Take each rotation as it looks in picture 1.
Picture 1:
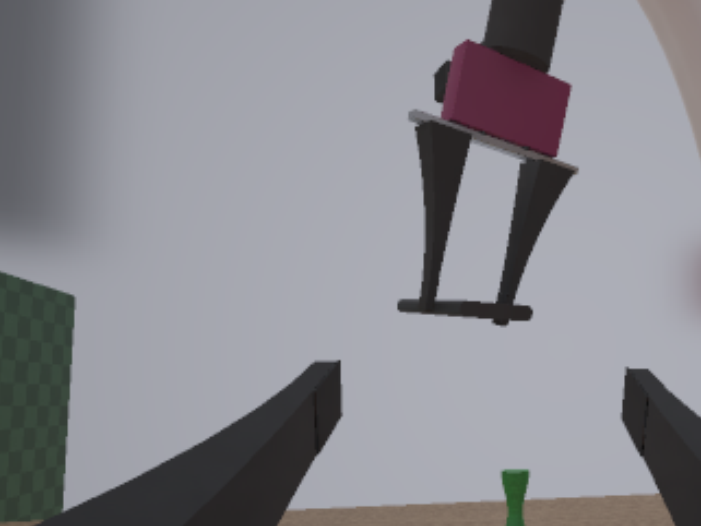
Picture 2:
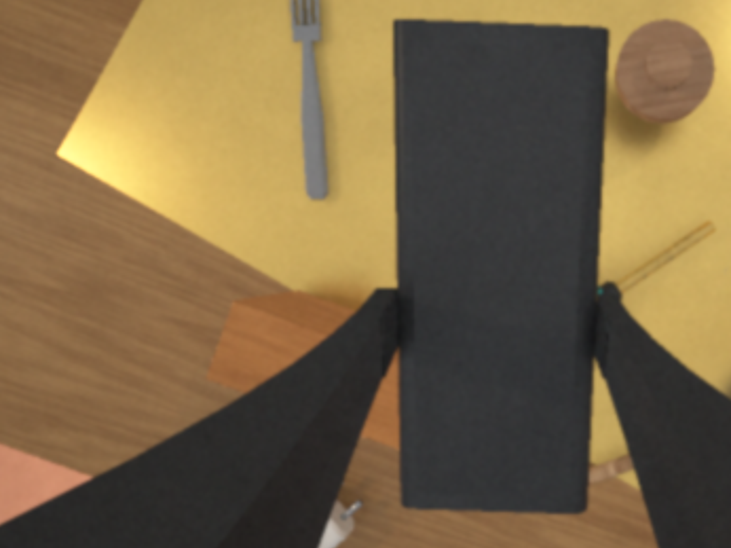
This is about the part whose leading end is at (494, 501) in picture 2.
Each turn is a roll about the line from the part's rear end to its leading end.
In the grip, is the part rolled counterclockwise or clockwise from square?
counterclockwise
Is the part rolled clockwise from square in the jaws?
no
